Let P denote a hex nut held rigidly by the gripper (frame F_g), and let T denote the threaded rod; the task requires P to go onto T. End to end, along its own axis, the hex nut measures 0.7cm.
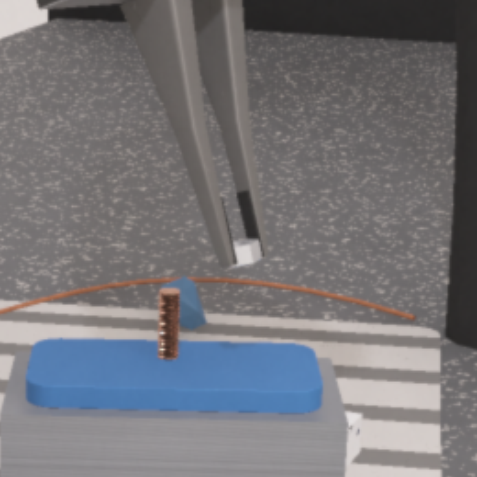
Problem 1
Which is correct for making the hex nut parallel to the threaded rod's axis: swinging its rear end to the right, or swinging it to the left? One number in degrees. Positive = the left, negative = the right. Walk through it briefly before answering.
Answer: Bottom at (241, 262)
10 mm back along its center line: (236, 235)
If it were straight, that would be at (242, 235)
The difference has a component of 6.2 px to the left
At about 2.88 px/mm, that's 6.2 / 2.88 = 2.2 mm
Its rear end leans asin(2.2 / 10) = 13° that way, so its bottom points to the right
=> -13

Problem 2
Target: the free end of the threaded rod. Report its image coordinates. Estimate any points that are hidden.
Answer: (169, 290)

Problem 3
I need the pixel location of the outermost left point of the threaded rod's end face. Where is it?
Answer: (159, 290)

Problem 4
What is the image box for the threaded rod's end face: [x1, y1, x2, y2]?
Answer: [159, 287, 180, 293]

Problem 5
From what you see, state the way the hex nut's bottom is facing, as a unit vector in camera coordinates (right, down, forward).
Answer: [0.20, 0.96, 0.21]

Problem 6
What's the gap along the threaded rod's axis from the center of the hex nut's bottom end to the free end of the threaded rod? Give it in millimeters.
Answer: 17.3 mm

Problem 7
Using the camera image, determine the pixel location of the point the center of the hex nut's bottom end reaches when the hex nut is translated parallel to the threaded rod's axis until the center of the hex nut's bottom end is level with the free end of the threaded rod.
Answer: (239, 309)
